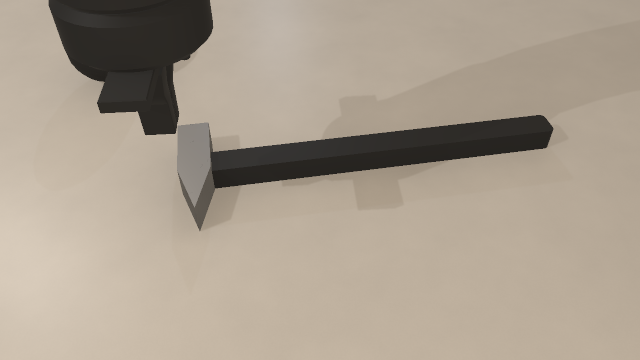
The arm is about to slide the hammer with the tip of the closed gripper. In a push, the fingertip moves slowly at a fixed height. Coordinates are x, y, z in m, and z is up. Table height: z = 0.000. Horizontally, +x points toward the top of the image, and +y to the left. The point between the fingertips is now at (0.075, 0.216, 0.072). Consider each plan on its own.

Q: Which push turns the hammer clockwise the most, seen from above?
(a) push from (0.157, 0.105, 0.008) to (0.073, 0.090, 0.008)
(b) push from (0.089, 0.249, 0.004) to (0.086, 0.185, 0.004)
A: (a)

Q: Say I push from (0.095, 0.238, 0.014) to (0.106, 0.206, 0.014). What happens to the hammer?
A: It slides along with almost no turn.

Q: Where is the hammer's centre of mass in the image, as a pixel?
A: (227, 163)

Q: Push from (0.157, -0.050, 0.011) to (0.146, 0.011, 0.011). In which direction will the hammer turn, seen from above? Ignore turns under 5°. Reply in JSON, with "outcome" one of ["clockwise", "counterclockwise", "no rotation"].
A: {"outcome": "no rotation"}

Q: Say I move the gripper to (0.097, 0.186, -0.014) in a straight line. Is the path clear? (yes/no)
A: no
